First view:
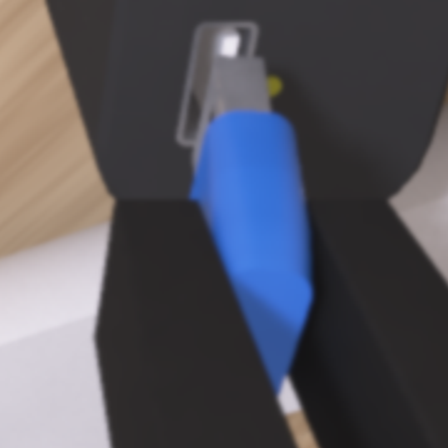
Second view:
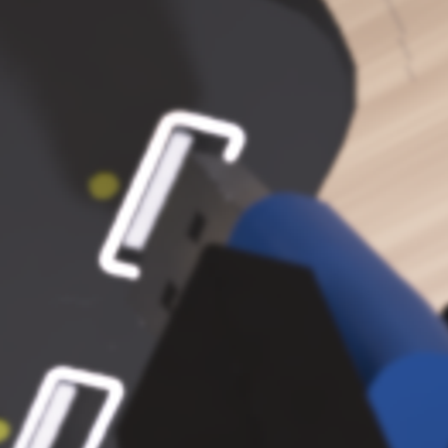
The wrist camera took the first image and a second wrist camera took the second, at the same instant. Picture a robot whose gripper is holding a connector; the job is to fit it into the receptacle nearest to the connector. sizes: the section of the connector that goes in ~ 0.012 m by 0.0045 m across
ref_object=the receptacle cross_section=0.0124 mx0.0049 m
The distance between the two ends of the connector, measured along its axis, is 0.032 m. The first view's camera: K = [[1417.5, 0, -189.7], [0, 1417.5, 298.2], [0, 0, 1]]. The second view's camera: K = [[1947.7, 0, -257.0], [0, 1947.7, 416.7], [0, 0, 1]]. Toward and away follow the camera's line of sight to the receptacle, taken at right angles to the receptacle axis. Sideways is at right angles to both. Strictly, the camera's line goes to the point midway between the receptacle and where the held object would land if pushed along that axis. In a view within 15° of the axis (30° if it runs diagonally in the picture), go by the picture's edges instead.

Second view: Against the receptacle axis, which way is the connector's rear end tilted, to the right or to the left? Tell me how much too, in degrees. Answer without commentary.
Right, 11°

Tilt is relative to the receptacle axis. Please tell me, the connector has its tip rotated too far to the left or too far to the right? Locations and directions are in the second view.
Too far to the left.

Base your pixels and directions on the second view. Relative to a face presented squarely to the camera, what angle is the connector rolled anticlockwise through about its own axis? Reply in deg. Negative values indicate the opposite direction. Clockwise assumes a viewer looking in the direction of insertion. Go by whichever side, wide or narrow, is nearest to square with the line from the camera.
34

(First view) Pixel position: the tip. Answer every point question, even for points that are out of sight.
(227, 108)

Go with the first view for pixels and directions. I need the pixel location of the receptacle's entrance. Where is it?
(216, 85)

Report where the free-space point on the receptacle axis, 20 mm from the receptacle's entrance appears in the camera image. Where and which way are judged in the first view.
(269, 194)

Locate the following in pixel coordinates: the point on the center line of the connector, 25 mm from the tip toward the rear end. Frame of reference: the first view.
(244, 285)

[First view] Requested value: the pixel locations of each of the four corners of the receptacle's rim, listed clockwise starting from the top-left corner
(201, 27), (252, 27), (230, 140), (181, 140)

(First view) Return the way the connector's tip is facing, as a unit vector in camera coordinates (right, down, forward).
[0.15, -0.68, 0.72]

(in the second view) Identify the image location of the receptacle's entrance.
(170, 200)

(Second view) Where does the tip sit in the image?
(181, 230)

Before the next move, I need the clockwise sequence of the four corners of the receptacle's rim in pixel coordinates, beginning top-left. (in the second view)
(172, 118), (236, 135), (168, 277), (107, 262)

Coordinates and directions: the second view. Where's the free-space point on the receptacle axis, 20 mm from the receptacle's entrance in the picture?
(225, 355)

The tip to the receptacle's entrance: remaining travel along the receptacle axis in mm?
4 mm

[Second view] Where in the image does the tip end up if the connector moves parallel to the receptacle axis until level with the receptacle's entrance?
(170, 199)

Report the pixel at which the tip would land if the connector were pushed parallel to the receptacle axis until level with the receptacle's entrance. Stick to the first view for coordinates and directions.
(216, 85)
